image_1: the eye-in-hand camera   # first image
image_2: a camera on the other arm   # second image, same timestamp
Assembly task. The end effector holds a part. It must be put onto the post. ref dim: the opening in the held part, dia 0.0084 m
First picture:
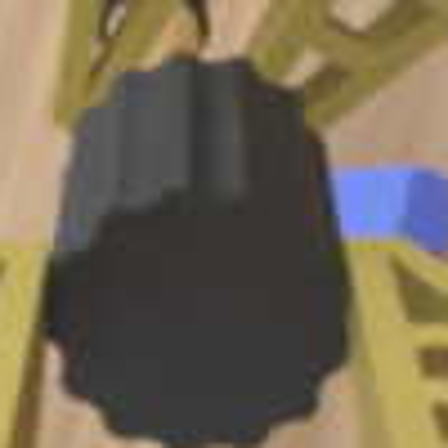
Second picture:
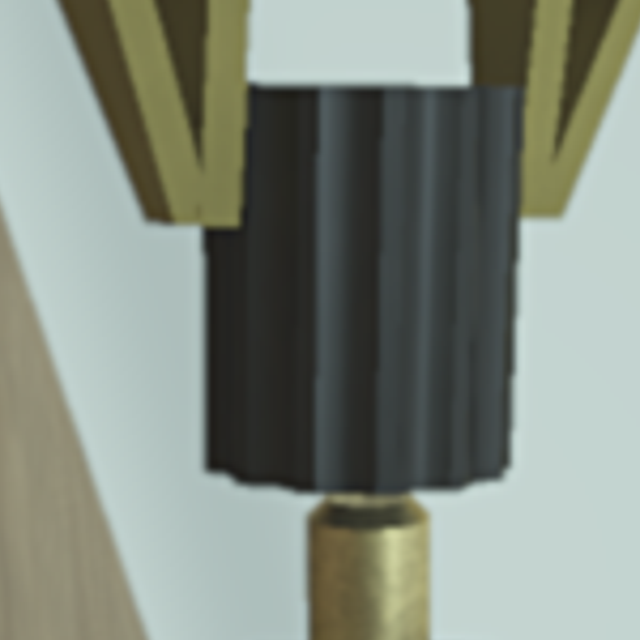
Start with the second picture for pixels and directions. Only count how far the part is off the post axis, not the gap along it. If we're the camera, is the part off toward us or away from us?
toward us

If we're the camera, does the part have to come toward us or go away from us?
away from us

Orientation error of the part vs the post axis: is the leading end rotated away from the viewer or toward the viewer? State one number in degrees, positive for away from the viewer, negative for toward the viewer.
-1.0

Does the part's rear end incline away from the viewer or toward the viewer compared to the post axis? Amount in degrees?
Away, 1.0°

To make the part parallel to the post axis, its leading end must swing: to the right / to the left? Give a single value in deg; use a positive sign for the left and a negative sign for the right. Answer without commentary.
-1.4
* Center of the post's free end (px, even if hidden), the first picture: [160, 195]
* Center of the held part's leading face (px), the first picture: [196, 173]
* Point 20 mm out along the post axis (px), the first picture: [165, 329]
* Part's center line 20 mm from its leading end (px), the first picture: [198, 309]
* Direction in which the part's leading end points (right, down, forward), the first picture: [-0.01, -0.42, 0.91]
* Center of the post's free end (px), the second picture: [368, 495]
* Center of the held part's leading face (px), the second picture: [356, 465]
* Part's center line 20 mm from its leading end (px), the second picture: [361, 125]
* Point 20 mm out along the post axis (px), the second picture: [365, 170]
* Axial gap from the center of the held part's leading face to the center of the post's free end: 2.7 mm
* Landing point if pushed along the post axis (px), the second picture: [357, 509]
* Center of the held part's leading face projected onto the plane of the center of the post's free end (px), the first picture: [195, 157]

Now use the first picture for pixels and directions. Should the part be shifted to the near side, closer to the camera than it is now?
No
